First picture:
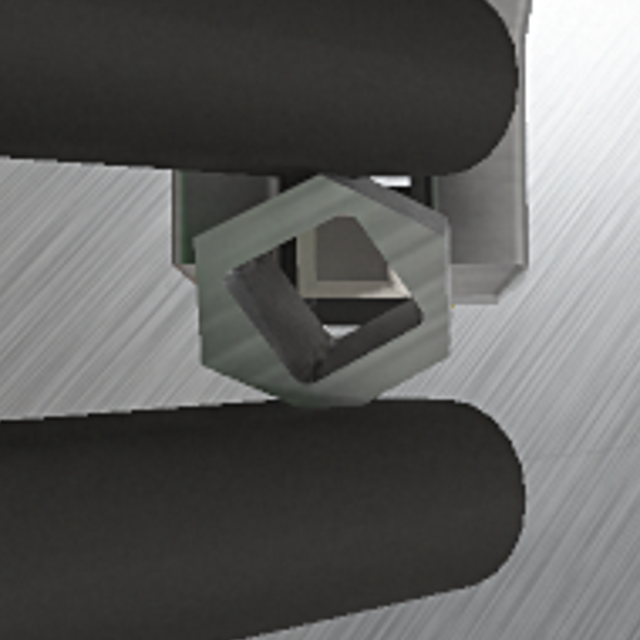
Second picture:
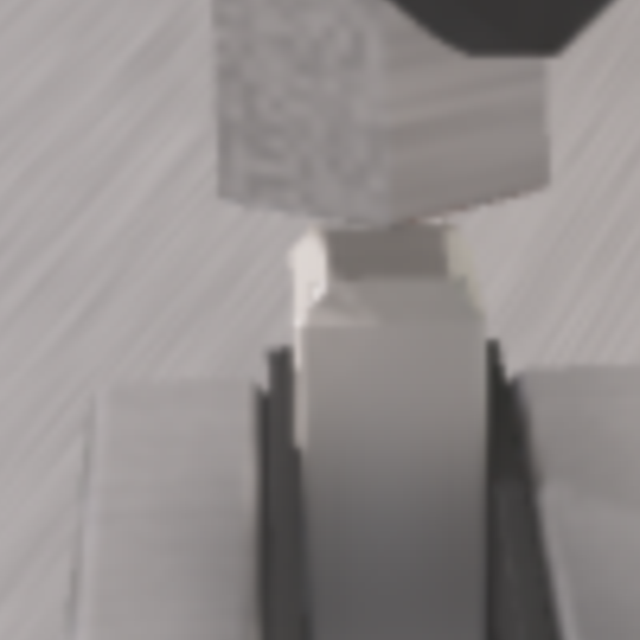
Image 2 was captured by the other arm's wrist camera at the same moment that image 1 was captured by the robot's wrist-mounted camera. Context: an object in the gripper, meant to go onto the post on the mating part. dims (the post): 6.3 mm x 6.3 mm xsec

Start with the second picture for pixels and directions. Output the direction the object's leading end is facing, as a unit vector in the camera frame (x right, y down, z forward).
[0.03, 0.99, 0.15]

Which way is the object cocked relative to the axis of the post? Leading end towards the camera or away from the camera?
Towards

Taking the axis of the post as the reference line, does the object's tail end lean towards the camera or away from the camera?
Away

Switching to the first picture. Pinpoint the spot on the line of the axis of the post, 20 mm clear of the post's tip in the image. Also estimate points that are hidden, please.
[328, 240]

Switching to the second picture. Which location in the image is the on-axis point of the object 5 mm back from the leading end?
[374, 28]

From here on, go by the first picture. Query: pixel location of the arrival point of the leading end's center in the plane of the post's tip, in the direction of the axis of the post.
[355, 268]

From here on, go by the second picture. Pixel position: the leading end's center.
[377, 168]

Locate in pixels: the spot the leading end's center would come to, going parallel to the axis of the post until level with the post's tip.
[379, 236]

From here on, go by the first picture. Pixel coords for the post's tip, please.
[352, 248]

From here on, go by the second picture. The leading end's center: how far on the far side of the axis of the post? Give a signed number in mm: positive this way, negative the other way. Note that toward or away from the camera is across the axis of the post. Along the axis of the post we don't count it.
1.3

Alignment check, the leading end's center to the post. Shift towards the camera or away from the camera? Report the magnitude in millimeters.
Towards, 1.3 mm

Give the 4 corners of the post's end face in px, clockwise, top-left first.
[307, 222], [454, 217], [468, 283], [311, 288]

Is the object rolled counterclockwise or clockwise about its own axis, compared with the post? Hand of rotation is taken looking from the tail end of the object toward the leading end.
Counterclockwise

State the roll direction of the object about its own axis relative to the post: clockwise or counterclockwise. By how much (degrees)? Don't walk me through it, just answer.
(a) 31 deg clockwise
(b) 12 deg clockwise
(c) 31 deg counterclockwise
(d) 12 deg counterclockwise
c

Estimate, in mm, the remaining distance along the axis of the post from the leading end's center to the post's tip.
2.5 mm

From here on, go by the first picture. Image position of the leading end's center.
[352, 267]

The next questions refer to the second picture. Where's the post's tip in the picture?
[385, 251]

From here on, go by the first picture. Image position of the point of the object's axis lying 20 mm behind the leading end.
[329, 295]
